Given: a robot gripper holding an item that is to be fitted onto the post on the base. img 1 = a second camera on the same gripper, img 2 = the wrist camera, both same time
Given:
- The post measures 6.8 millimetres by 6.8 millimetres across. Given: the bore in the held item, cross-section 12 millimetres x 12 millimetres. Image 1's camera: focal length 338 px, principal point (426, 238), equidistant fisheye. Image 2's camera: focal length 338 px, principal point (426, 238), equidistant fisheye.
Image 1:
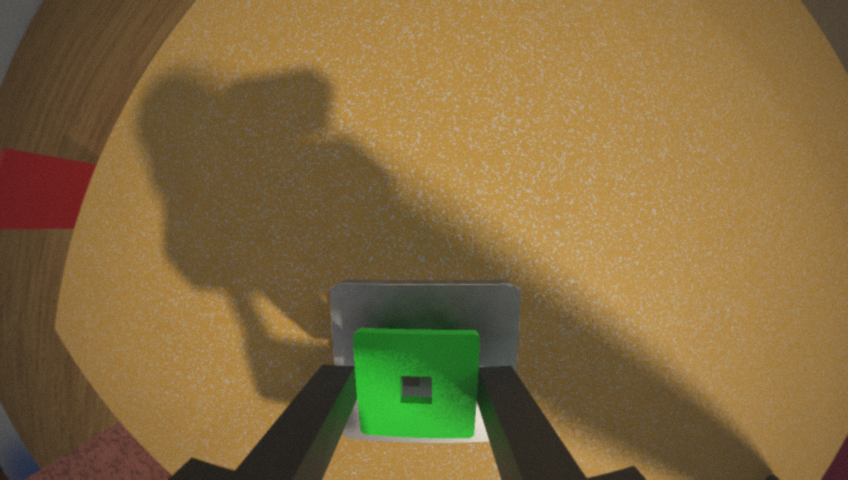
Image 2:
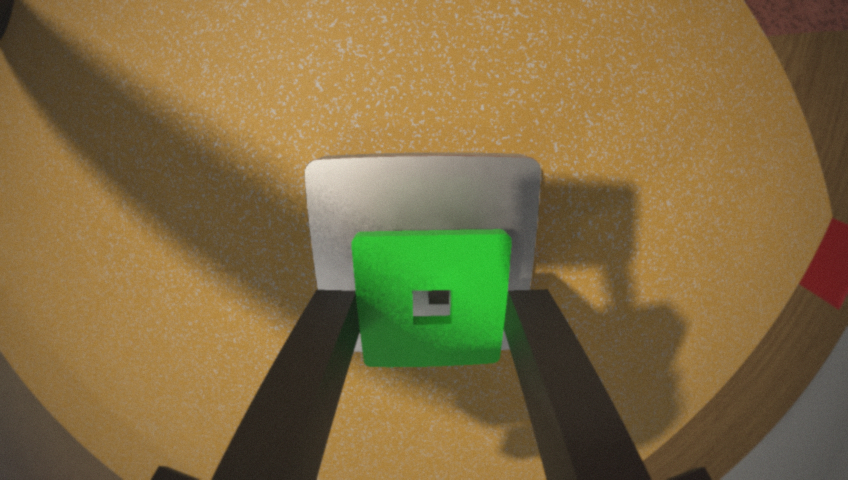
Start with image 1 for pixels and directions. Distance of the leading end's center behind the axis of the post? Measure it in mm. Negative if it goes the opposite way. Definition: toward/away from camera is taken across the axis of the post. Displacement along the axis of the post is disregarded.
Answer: 0.2
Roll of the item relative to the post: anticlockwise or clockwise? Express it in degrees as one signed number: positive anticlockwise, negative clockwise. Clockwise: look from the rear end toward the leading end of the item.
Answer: 0
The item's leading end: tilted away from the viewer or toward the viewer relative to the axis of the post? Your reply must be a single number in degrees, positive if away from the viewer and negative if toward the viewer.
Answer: -2
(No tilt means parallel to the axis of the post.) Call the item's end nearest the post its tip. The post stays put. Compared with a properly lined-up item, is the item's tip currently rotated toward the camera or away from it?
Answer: The tip is rotated 2° toward the camera.
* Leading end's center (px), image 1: (417, 383)
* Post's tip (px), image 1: (411, 378)
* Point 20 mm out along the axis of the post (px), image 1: (407, 402)
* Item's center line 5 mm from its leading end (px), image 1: (416, 389)
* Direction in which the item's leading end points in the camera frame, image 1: [0.05, -0.05, 1.00]
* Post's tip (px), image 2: (438, 295)
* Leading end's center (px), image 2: (431, 299)
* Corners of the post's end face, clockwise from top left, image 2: (428, 286), (449, 286), (448, 304), (428, 304)
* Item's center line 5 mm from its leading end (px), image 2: (432, 307)
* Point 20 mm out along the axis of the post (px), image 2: (441, 329)
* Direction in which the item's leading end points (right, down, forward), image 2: [-0.03, -0.30, 0.95]
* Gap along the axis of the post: 3.5 mm
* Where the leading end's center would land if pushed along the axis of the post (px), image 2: (431, 294)
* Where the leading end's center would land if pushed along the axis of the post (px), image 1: (417, 380)
